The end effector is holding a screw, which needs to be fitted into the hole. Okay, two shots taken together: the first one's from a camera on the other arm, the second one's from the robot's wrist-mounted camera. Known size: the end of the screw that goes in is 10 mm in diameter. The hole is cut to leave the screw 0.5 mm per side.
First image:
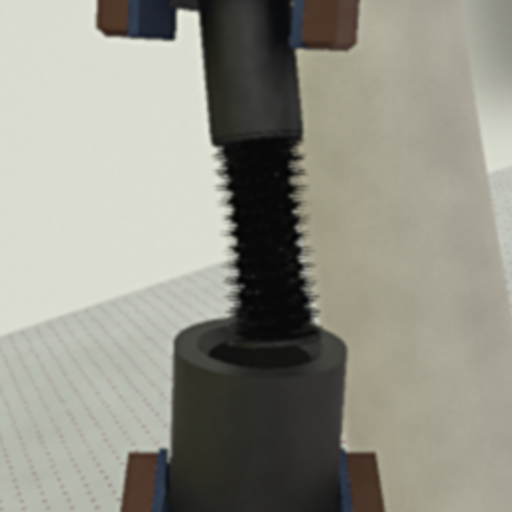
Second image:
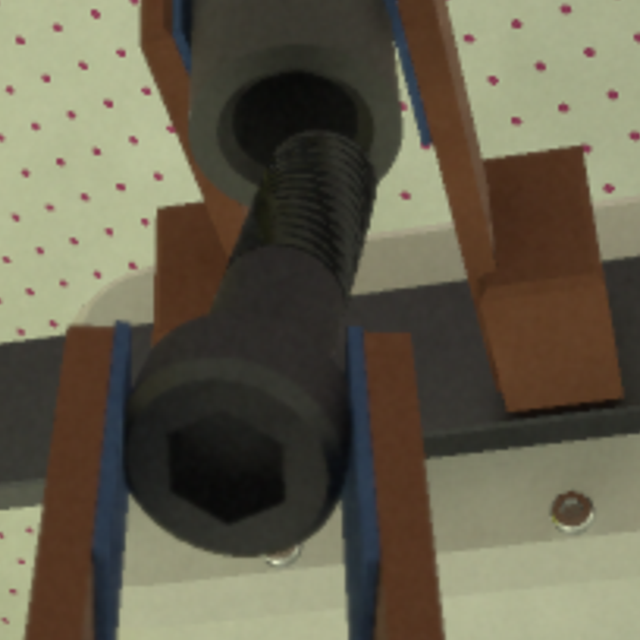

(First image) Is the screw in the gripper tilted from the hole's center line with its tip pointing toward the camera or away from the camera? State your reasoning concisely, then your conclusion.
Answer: If it were straight, the screw would be seen about 70° from end-on
It's seen about 85° from end-on
Its tail end leans 85 - 70 = 15° away from the camera, so its tip points toward the camera
=> Toward
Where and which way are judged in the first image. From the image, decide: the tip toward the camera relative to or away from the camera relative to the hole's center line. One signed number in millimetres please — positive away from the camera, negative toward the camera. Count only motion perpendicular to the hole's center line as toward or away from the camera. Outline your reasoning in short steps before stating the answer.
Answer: The first image: tip at (276, 343), hole at (260, 345)
The second image: tip at (322, 179), hole at (295, 132)
Let g be the gap along the axis, d the offset away from the first image's camera, and s the offset to the right in the first image
s ≈ 1.6 mm
In the first image it looks 0.2 mm out along the axis: 0.94 g + 0.35 d = 0.2
In the second image it looks 4.1 mm out along the axis: 0.62 g - 0.77 d - 0.11 s = 4.1
Solving: g = 1.8 mm, d = -4.1 mm
=> -4.1
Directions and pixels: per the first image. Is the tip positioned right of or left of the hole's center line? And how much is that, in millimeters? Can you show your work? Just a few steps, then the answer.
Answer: Tip at (276, 343), hole at (260, 345)
Gap along the axis ≈ 1.7 mm
Pushed straight in, it lands at (275, 359)
Its miss has a component of 15.5 px right
Scale that way ≈ 9.57 px/mm
Offset = 15.5 / 9.57 = 1.6 mm
=> Right, 1.6 mm
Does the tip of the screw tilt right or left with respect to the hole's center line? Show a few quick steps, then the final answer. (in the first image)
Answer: Tip at (276, 343)
30 mm back along its center line: (249, 52)
If it were straight, that would be at (291, 49)
The difference has a component of 42.7 px left
At about 10.05 px/mm, that's 42.7 / 10.05 = 4.2 mm
Its tail end leans asin(4.2 / 30) = 8° that way, so its tip points right
=> Right
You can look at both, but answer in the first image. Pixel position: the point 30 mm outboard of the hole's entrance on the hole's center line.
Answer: (274, 62)
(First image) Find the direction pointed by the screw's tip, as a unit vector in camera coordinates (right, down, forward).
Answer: [0.09, 1.00, -0.01]
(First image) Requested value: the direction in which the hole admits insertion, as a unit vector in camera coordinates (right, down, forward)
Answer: [-0.04, 0.97, 0.25]
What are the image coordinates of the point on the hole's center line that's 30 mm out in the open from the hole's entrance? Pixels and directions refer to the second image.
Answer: (304, 390)
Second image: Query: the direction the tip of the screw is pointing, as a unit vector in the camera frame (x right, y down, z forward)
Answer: [0.20, -0.36, 0.91]
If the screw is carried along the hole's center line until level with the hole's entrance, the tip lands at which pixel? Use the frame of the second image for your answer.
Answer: (321, 166)
